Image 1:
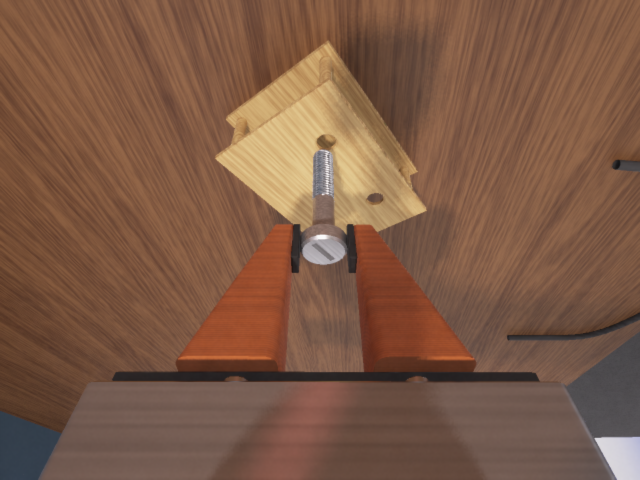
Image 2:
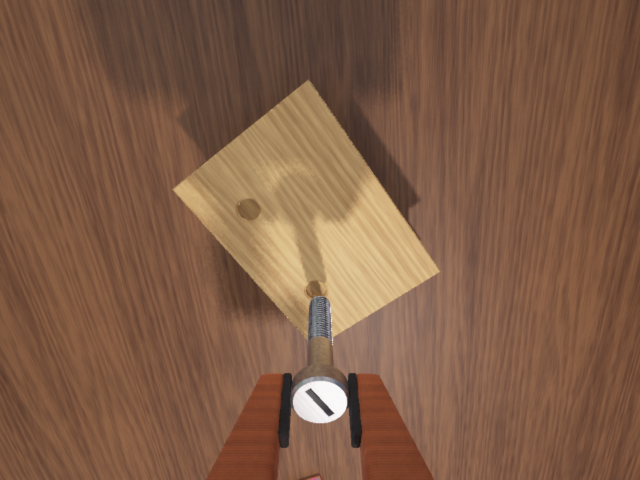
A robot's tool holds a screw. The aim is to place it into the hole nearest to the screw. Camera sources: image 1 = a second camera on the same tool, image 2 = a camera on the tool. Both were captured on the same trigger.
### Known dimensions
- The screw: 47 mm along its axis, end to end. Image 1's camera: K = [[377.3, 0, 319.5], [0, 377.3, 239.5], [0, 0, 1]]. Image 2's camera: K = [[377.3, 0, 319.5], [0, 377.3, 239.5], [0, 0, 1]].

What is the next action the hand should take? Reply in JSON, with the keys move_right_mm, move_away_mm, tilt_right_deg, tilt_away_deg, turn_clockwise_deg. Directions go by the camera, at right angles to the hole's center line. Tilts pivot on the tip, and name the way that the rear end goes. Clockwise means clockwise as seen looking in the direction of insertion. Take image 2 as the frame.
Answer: {"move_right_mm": -1.4, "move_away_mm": -0.6, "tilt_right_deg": 0, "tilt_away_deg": 0, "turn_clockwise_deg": 0}

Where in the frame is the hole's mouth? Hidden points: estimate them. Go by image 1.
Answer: (326, 143)

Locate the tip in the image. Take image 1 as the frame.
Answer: (323, 156)

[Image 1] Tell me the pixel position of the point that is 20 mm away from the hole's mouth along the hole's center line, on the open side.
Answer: (326, 176)

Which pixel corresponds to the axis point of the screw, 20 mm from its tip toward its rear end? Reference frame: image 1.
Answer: (323, 192)

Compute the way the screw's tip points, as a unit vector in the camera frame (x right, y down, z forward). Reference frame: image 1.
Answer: [0.00, -0.78, 0.63]

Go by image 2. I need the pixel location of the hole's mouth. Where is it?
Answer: (316, 290)

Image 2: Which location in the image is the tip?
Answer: (319, 304)

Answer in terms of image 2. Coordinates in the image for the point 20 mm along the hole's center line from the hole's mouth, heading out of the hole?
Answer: (315, 319)

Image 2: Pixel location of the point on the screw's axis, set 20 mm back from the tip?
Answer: (319, 337)

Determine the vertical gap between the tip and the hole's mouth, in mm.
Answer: 9.3

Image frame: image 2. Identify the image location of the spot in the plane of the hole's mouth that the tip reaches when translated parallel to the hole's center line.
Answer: (319, 292)

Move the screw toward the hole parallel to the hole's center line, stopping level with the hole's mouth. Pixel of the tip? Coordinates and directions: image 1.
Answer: (322, 142)

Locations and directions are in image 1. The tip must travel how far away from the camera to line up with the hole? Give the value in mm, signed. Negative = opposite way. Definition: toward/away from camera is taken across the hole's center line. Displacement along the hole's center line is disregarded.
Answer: 0.7
